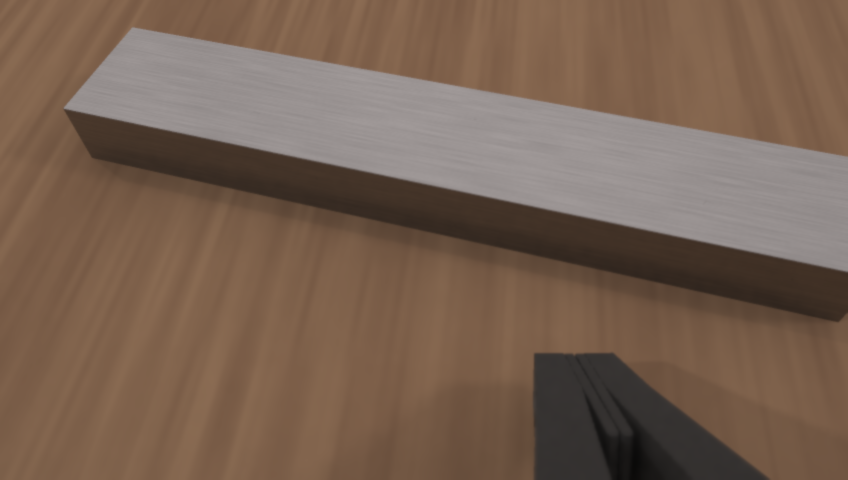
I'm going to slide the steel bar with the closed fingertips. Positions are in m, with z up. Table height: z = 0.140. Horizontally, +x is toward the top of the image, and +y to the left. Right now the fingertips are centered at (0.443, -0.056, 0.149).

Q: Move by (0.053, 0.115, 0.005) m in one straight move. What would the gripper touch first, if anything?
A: Nothing
